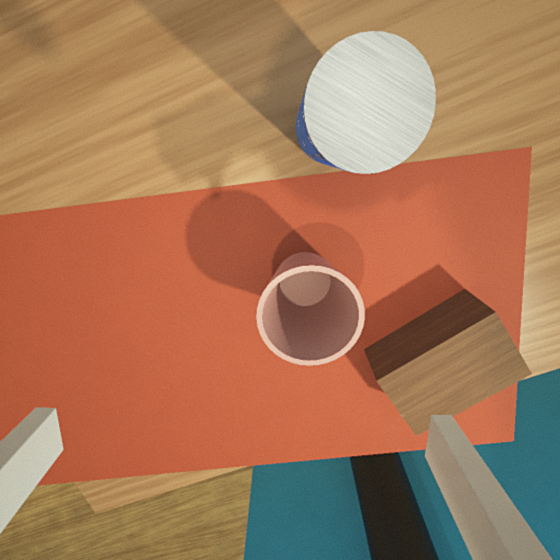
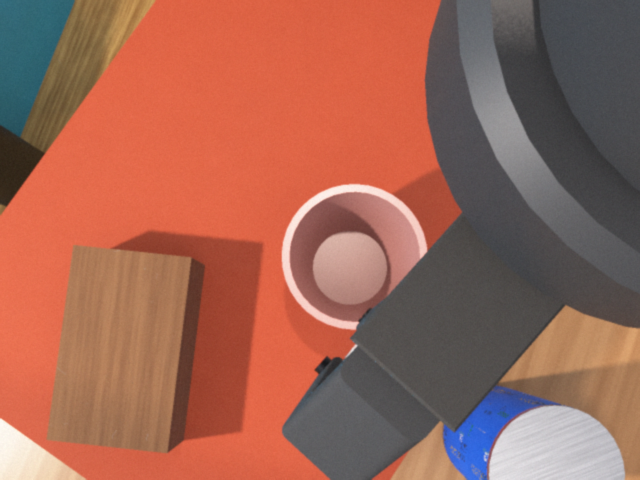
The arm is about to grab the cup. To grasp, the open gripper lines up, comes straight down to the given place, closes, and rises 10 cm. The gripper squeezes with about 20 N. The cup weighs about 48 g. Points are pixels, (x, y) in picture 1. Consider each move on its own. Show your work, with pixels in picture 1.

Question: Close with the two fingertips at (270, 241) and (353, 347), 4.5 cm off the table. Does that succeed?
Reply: Way in: clear.
The fingers overlap it by 3.1 cm from their tips.
Width at the pads: 6.7 cm
Once gripped, the pads press on it head-on.
Weight: about 48 g
Center of mass: (307, 295), 0.5 cm horizontally from the middle of where it's gripped
The pads can hold that.
Answer: Yes.

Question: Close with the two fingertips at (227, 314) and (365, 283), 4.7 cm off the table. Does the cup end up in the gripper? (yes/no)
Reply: Way in: clear.
The fingers overlap it by 2.9 cm from their tips.
Width at the pads: 6.7 cm
Once gripped, the pads press on it head-on.
Weight: about 48 g
Center of mass: (307, 295), 0.4 cm horizontally from the middle of where it's gripped
The pads can hold that.
Answer: yes

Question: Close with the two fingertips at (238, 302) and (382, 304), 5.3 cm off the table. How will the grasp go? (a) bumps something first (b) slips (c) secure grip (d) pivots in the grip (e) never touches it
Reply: Way in: clear.
The fingers overlap it by 2.3 cm from their tips.
Width at the pads: 6.7 cm
Once gripped, the pads press on it head-on.
Weight: about 48 g
Center of mass: (307, 295), 0.1 cm horizontally from the middle of where it's gripped
The pads can hold that.
Answer: c
